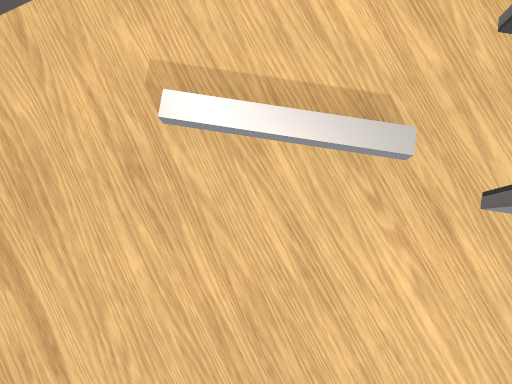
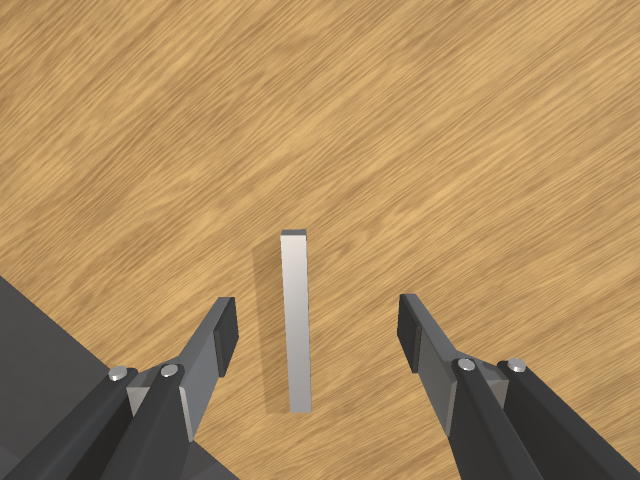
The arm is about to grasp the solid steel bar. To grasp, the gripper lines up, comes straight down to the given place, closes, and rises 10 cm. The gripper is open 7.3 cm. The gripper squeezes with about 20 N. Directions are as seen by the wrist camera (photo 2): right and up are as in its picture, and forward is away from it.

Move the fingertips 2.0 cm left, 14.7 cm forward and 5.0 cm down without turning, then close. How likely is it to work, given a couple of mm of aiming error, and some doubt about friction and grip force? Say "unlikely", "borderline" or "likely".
unlikely
